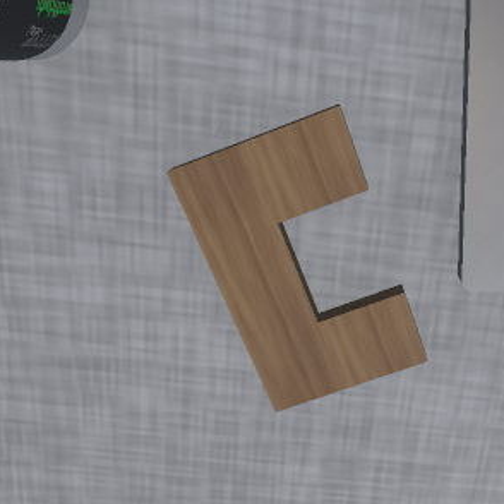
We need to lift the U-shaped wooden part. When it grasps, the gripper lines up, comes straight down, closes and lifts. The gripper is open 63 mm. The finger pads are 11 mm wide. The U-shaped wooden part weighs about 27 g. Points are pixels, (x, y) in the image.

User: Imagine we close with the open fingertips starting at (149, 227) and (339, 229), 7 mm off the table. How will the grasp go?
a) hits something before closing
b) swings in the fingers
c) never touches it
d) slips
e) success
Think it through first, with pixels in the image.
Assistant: Way in: clear.
The fingers overlap it by 3 mm from their tips.
Width at the pads: 36 mm
Once gripped, the pads press on it about 20° from head-on.
Weight: about 27 g
Center of mass: (295, 271), 22 mm horizontally from the middle of where it's gripped
The pads can hold that.
Answer: e
